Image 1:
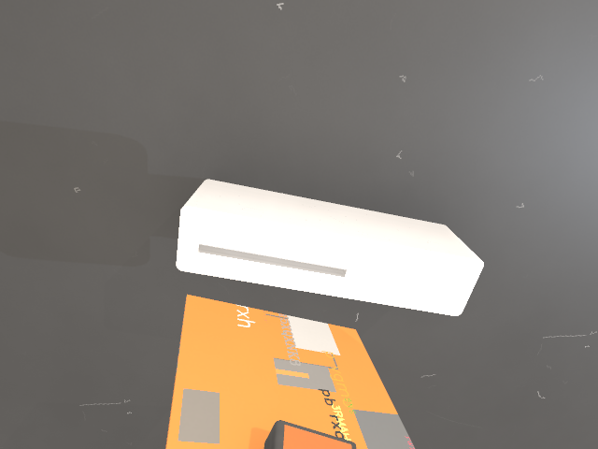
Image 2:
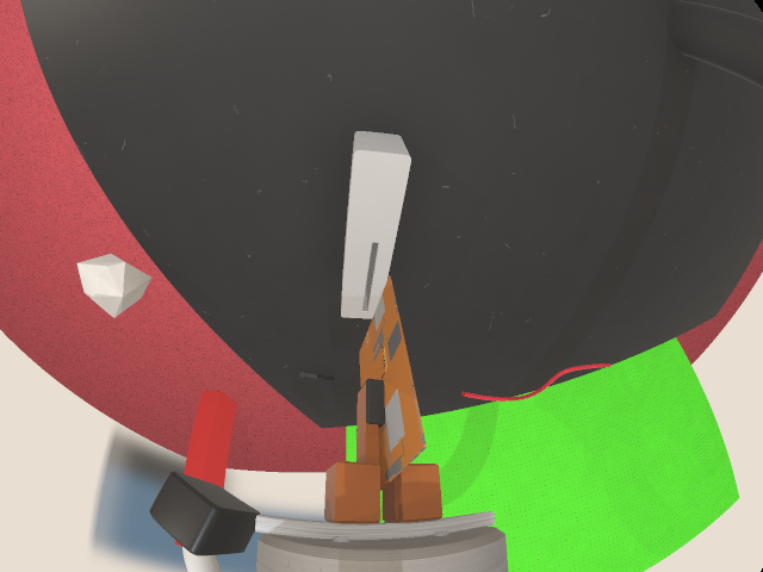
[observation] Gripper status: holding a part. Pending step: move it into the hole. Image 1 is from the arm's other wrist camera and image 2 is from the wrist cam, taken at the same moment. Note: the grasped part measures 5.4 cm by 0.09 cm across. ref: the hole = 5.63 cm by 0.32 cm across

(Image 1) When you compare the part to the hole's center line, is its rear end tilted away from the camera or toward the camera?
Away
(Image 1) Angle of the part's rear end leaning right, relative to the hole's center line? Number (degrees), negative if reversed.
10
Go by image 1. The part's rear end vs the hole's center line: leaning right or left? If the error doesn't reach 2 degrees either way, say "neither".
Right
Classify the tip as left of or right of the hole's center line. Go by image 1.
Right
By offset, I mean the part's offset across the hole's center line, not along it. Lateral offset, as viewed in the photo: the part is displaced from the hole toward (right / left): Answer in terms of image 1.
Right
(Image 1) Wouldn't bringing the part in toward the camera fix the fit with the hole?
Yes
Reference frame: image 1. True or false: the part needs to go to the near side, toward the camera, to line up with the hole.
True
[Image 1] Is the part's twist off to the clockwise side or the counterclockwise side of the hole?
clockwise
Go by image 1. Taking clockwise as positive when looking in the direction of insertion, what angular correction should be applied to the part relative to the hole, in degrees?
-11°
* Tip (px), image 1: (277, 314)
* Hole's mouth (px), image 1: (273, 261)
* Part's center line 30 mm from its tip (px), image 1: (296, 397)
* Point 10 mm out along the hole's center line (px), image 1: (272, 275)
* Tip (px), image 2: (373, 318)
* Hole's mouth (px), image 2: (369, 281)
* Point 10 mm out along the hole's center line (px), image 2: (370, 292)
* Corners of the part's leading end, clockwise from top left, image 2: (387, 278), (389, 278), (361, 351), (359, 350)
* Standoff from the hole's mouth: 31.3 mm
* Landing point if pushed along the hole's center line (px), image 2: (371, 277)
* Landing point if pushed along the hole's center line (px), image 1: (280, 264)
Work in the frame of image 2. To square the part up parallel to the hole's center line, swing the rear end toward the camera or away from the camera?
Away
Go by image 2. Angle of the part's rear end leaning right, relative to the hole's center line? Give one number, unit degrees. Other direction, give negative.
2
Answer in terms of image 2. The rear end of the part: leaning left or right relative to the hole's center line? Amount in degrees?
Right, 2 degrees
